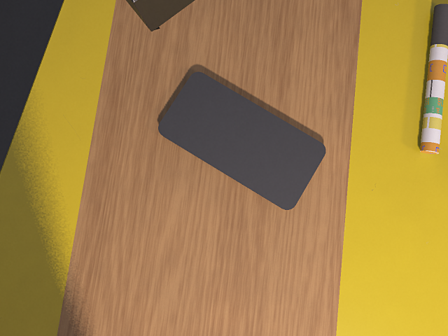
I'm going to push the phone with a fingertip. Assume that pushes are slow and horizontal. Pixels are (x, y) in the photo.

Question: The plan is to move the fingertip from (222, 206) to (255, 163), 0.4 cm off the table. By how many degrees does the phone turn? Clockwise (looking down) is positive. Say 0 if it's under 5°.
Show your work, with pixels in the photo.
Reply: In the photo, it goes mostly up.
The center of mass is at (242, 139).
The push's line passes right of the center of mass.
Pushing up, right of the center of mass, turns it counterclockwise.
Answer: -20
